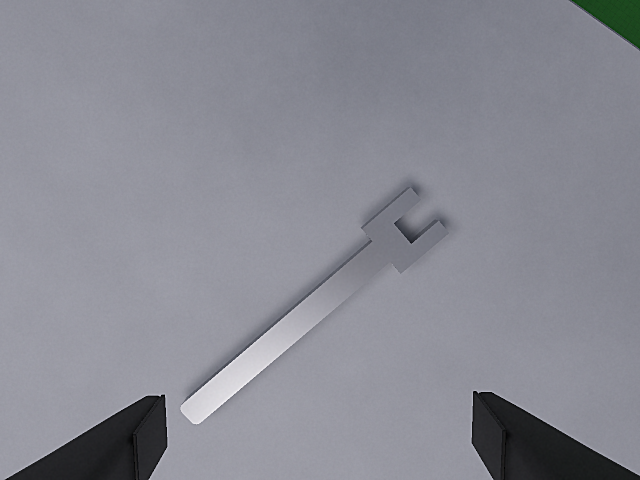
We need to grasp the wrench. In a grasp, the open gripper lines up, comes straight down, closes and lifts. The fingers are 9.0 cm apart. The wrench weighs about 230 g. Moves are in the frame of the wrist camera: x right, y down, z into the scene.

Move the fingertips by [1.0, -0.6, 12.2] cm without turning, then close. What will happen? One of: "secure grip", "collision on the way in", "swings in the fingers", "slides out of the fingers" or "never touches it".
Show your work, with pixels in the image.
Open fingertips: [257, 325] and [419, 323]
Their height above the table: 1.8 cm
Way in: clear.
Between the pads: nothing. They close 0.9 cm short of it.
Answer: never touches it

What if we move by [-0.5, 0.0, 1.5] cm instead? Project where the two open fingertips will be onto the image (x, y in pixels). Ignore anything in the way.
[165, 403] and [441, 400]
